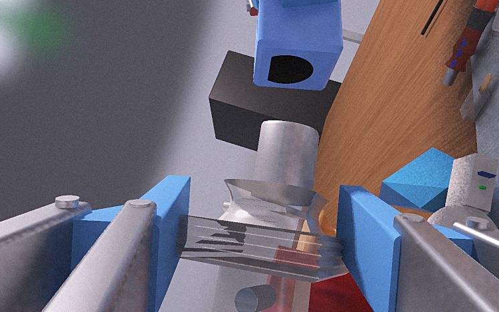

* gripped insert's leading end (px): (287, 129)
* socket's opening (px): (285, 70)
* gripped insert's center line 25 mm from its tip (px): (277, 203)
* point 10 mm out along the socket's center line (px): (285, 92)
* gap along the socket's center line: 31 mm
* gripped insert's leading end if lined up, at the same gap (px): (284, 142)
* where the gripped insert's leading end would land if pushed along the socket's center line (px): (288, 53)
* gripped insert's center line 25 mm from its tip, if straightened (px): (286, 203)

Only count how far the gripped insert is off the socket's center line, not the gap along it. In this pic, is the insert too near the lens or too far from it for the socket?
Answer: Too near

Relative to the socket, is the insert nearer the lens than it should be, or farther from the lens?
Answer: Nearer

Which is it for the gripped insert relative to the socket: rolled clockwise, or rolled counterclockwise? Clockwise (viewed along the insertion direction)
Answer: counterclockwise

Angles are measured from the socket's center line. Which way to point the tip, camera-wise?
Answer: Away from the camera.

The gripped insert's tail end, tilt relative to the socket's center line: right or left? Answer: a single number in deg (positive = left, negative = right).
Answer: 6
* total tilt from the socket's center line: 10 degrees
